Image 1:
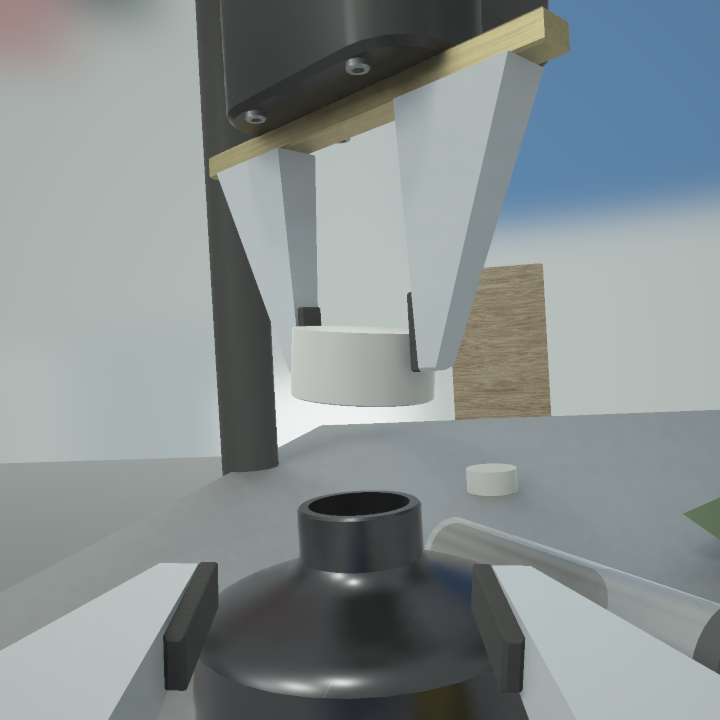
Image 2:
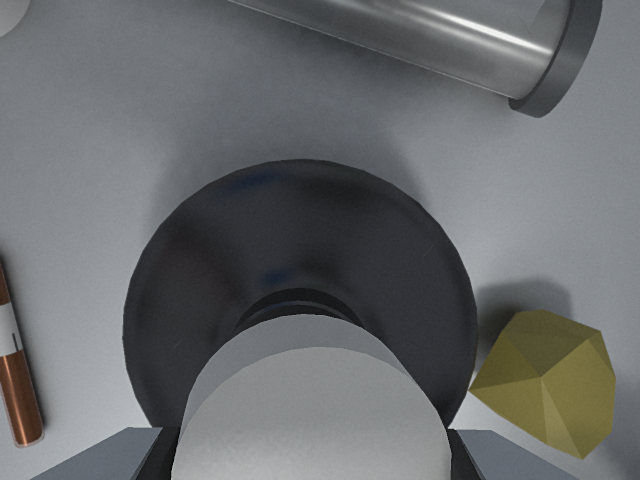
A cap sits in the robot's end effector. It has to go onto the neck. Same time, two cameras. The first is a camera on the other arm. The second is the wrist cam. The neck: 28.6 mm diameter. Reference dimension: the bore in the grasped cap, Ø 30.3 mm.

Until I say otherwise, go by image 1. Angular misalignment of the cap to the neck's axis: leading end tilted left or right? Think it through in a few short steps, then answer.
Leading end at [362, 395]
10 mm back along its center line: [363, 352]
If it were straight, that would be at [359, 352]
The difference has a component of 3.8 px right
At about 4.35 px/mm, that's 3.8 / 4.35 = 0.9 mm
Its back end leans asin(0.9 / 10) = 5° that way, so its leading end points left
Answer: Left

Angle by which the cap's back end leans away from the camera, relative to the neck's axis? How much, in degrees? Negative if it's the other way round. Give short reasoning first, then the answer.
If it were straight, the cap would be seen about 86° from end-on
It's seen about 82° from end-on
Its back end leans 86 - 82 = 4° toward the camera, so its leading end points away from the camera
Answer: -4

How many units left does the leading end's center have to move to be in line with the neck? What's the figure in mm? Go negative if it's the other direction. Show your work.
Leading end at [362, 395], neck at [358, 503]
Gap along the axis ≈ 24.6 mm
Pushed straight on, it lands at [368, 501]
Its miss has a component of 9.8 px right
Scale that way ≈ 4.34 px/mm
Offset = 9.8 / 4.34 = 2.3 mm
Answer: 2.3
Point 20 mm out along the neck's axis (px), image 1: [353, 416]
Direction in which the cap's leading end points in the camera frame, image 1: [-0.03, 1.00, 0.09]
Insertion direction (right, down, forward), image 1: [0.06, 1.00, 0.01]
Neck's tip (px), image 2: [298, 378]
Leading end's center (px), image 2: [302, 428]
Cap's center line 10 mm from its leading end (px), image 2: [310, 462]
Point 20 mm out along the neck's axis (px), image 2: [294, 427]
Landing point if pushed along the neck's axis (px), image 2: [304, 368]

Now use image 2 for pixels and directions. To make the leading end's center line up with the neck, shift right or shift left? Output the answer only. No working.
Left

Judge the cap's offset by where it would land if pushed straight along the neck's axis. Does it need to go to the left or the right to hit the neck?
left
